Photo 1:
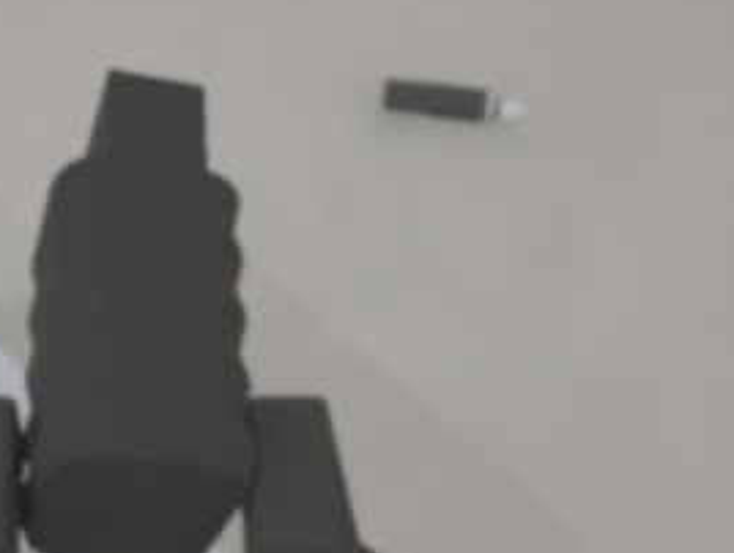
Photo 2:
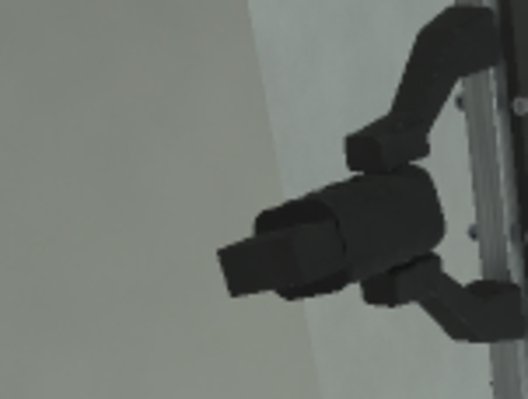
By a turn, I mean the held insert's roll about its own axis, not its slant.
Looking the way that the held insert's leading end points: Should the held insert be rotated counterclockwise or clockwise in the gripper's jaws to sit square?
counterclockwise

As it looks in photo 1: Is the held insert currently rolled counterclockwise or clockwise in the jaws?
clockwise
